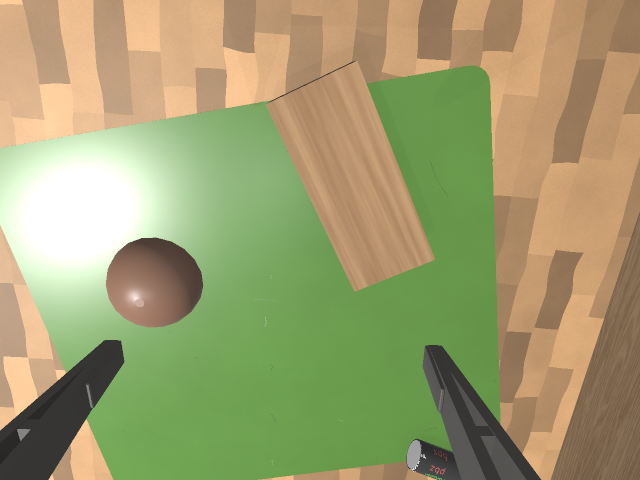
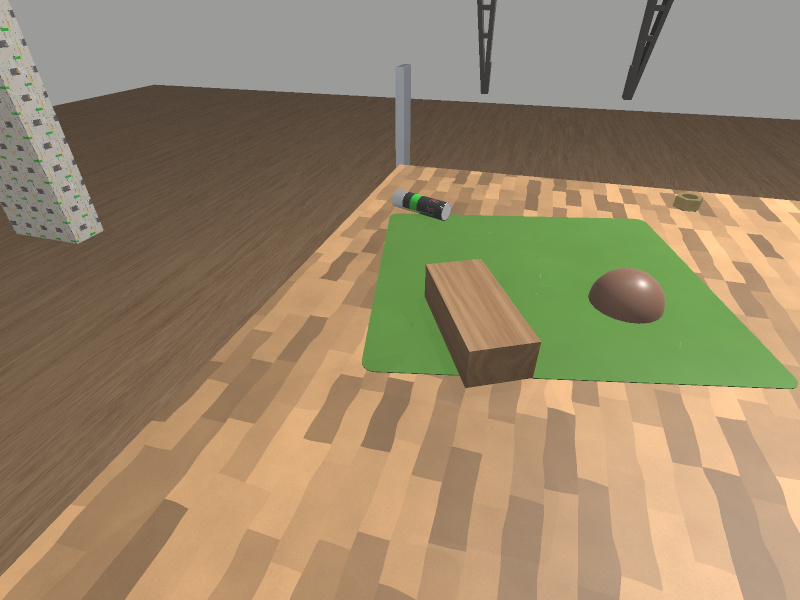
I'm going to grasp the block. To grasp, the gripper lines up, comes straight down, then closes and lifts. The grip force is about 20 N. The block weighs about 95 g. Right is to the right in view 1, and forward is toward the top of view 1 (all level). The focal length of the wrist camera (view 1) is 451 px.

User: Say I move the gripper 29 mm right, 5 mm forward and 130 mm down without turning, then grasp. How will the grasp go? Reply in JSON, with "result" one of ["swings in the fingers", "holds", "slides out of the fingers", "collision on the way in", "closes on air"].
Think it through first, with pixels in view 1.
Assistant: Open fingertips: [287, 188] and [428, 191]
Their height above the table: 34 mm
Way in: clear.
Between the pads: nothing. They close 3 mm short of it.
Answer: {"result": "closes on air"}

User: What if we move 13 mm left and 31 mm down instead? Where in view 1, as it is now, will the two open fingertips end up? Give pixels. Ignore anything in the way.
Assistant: [122, 290] and [358, 294]

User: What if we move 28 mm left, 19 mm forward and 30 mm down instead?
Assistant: [56, 230] and [305, 234]
